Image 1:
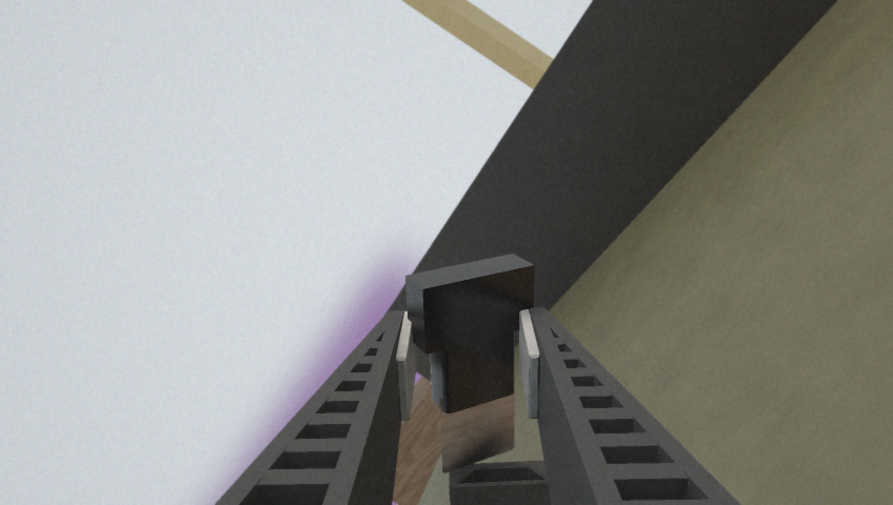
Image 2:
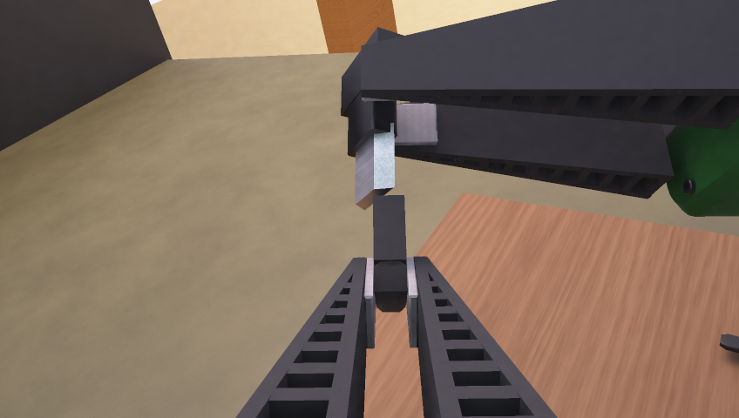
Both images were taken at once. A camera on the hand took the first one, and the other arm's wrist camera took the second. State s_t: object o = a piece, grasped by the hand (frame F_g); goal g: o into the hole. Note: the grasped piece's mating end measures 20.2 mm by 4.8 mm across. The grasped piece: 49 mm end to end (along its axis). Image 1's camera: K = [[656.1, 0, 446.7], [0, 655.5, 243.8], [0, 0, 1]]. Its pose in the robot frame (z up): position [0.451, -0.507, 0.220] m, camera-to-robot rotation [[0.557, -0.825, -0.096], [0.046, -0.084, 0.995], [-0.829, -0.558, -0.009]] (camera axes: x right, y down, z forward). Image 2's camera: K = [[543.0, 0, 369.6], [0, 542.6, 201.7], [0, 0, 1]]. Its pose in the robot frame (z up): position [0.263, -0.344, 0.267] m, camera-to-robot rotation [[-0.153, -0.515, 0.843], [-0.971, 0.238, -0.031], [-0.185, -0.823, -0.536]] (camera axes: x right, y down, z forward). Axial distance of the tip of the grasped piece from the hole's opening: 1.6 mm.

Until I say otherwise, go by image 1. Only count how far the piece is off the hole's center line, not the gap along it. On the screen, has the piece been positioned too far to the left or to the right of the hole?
It has been positioned too far to the left.

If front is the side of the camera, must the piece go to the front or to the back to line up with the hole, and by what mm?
To the front, 5 mm.

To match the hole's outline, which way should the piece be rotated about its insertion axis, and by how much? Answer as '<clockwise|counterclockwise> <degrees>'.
clockwise 28

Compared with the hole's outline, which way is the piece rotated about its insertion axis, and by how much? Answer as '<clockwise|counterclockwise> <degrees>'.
counterclockwise 28

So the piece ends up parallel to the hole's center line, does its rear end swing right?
no

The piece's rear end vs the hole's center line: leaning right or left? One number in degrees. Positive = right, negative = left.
2

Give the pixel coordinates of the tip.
[474, 456]

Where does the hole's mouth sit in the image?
[501, 473]

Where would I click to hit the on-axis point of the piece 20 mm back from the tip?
[473, 385]

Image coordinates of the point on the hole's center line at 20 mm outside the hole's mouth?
[497, 400]

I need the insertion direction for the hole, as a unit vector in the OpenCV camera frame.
[0.07, 0.95, 0.30]

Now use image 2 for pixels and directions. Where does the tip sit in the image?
[371, 198]

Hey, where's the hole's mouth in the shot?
[388, 210]

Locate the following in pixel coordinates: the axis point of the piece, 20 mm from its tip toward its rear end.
[371, 137]

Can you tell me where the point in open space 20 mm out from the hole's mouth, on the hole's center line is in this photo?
[387, 149]

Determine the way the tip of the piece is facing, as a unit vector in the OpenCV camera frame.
[0.00, 0.93, -0.38]

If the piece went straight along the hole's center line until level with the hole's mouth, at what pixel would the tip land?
[371, 203]

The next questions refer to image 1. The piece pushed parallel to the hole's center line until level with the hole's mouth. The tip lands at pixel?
[475, 461]

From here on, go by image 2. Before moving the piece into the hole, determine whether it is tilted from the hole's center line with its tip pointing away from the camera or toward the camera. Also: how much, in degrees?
2° toward
